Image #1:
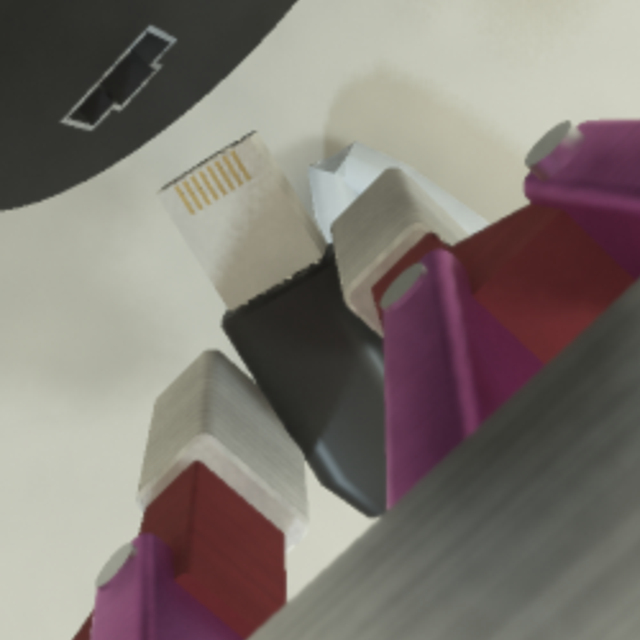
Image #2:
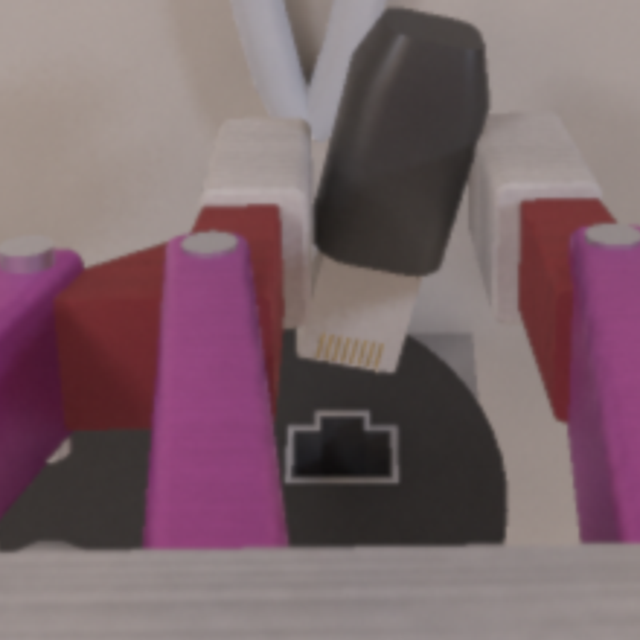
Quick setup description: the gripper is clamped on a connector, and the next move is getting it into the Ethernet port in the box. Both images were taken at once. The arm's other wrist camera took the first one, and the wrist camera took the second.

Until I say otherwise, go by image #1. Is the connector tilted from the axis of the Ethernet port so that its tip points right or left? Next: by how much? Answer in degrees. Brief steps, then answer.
Tip at (206, 160)
30 mm back along its center line: (352, 395)
If it were straight, that would be at (402, 367)
The difference has a component of 56.8 px left
At about 9.52 px/mm, that's 56.8 / 9.52 = 6.0 mm
Its tail end leans asin(6.0 / 30) = 12° that way, so its tip points right
Final answer: Right, 12 deg
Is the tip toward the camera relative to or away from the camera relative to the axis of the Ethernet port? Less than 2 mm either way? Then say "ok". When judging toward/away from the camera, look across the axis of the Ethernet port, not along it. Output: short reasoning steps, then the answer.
Image #1: tip at (206, 160), Ethernet port at (119, 79)
Image #2: tip at (344, 349), Ethernet port at (342, 454)
Let g be the gap along the axis, d the offset away from image #1's camera, and s the offset to the right in image #1
s ≈ 0.8 mm
In image #1 it looks 12.4 mm out along the axis: 0.94 g + 0.35 d = 12.4
In image #2 it looks 12.1 mm out along the axis: 0.6 g + 0.79 d + 0.16 s = 12.1
Solving: g = 10.5 mm, d = 7.2 mm
Final answer: Away
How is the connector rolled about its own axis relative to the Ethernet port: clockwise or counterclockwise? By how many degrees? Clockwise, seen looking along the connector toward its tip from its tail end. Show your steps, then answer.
Across its tip, its midline runs from (161, 188) to (252, 131)
Matched to the Ethernet port, that would run from (160, 188) to (252, 131)
So it's rolled about 1° counterclockwise
Final answer: Counterclockwise, 1 deg
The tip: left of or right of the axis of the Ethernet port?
Right
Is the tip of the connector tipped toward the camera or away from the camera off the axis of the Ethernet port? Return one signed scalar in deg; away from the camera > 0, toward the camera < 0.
-17
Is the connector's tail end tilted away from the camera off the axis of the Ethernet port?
Yes
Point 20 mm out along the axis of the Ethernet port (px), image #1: (250, 218)
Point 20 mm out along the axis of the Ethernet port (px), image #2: (338, 343)
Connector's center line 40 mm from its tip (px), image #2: (429, 44)
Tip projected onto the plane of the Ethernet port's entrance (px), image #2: (345, 406)
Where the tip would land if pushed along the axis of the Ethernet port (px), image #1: (141, 91)
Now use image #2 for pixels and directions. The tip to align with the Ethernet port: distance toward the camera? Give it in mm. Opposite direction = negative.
7.2
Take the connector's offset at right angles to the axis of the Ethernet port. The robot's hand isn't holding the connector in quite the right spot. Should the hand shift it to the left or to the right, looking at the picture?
It should shift it to the left.
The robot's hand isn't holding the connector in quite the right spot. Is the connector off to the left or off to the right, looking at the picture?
It's off to the right.
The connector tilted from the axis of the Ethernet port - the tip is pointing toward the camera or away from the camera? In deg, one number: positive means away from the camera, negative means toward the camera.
-15
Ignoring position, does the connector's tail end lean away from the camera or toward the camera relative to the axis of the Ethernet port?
Away
